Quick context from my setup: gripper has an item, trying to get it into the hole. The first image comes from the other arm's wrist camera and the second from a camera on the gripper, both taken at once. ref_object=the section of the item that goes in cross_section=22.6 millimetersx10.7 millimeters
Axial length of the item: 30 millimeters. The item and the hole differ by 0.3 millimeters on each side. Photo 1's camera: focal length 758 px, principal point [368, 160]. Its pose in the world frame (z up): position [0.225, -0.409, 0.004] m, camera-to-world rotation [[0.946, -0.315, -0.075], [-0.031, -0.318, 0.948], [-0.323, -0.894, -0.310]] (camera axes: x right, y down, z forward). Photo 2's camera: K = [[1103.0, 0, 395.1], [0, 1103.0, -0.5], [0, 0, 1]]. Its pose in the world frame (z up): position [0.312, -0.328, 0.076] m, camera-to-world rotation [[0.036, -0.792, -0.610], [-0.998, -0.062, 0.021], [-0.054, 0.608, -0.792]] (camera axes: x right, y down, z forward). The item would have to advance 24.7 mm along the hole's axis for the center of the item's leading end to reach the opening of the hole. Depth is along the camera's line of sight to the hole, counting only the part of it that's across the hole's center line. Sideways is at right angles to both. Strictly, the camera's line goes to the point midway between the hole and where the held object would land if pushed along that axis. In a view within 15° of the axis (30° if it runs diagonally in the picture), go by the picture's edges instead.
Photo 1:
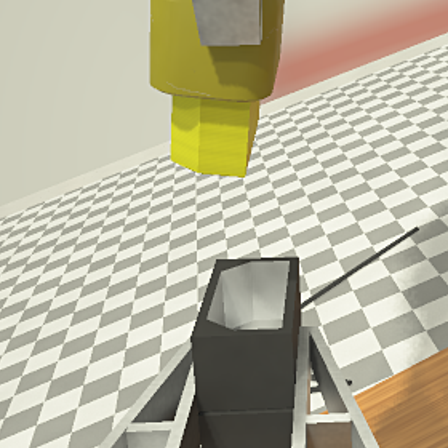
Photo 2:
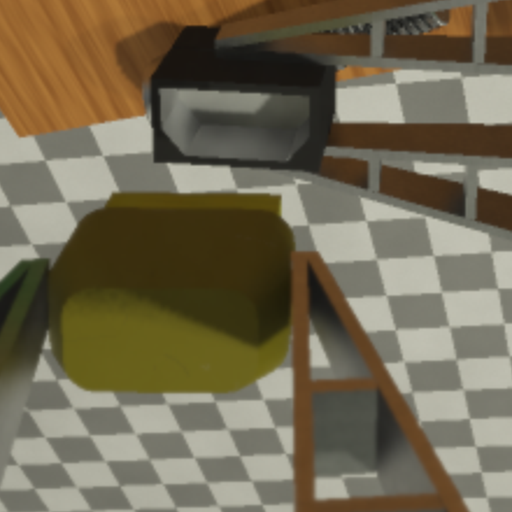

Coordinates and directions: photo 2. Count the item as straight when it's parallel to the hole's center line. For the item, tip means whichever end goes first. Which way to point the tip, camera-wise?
Toward the camera.
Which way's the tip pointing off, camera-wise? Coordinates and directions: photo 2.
Away from the camera.
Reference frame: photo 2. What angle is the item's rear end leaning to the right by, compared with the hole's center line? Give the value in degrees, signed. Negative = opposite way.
2
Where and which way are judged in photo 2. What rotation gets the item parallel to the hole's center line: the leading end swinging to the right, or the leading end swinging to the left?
Right
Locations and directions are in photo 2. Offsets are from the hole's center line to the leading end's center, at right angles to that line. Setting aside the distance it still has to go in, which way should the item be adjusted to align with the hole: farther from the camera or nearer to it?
Nearer
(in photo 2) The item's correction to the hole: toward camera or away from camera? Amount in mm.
Toward camera, 3.3 mm.
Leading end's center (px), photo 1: [216, 144]
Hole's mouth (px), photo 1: [250, 292]
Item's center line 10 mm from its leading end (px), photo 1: [219, 81]
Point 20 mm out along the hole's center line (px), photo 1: [242, 174]
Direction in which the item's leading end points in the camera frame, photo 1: [-0.12, 0.92, 0.38]
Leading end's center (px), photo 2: [198, 229]
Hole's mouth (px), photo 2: [235, 125]
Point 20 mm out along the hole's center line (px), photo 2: [206, 189]
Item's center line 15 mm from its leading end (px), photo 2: [181, 279]
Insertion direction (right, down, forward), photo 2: [0.06, -0.33, 0.94]
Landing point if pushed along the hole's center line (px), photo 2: [234, 146]
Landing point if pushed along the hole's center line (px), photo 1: [228, 293]
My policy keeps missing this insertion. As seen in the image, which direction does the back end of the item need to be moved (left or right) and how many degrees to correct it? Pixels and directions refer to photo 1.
Left, 7 degrees
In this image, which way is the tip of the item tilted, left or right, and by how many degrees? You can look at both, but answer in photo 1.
Left, 7 degrees
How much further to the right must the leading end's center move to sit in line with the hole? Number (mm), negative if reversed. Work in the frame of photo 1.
3.5
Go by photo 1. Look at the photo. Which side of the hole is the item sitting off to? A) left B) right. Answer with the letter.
A
